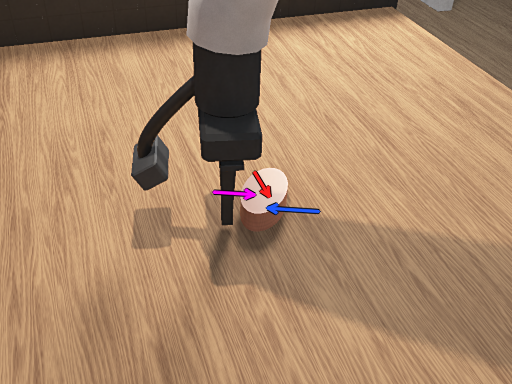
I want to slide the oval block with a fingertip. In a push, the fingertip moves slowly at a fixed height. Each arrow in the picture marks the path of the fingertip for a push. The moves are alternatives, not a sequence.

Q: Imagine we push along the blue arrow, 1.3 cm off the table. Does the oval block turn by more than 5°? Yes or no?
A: Yes

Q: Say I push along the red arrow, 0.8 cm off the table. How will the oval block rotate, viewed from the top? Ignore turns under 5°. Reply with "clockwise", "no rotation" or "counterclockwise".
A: clockwise
